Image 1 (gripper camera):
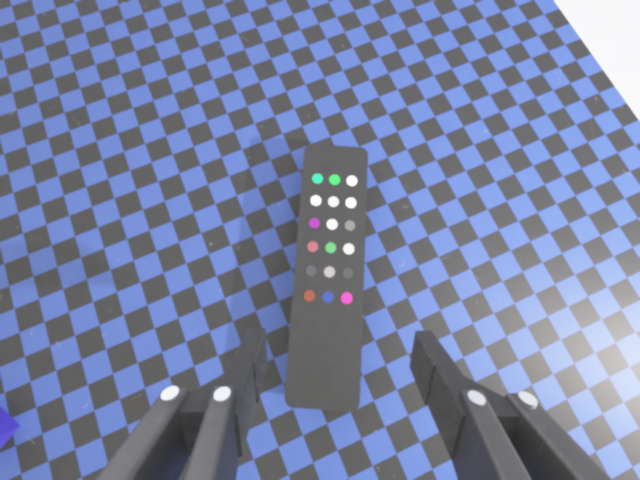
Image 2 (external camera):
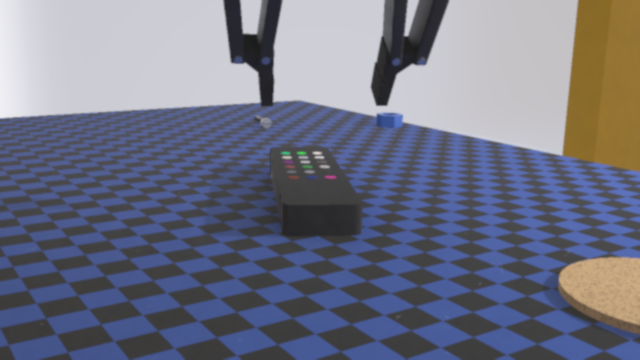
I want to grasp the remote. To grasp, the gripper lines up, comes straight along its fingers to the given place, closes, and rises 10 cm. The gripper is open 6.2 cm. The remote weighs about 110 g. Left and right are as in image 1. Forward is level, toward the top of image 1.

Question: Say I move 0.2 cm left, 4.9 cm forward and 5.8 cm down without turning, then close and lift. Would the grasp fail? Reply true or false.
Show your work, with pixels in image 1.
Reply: Open fingertips: (282, 251) and (374, 253)
Their height above the table: 1.4 cm
Way in: clear.
The fingers overlap it by 1.0 cm from their tips.
Width at the pads: 4.5 cm
Once gripped, the pads press on it head-on.
Weight: about 110 g
Center of mass: (329, 266)
The pads can hold that.
Answer: false
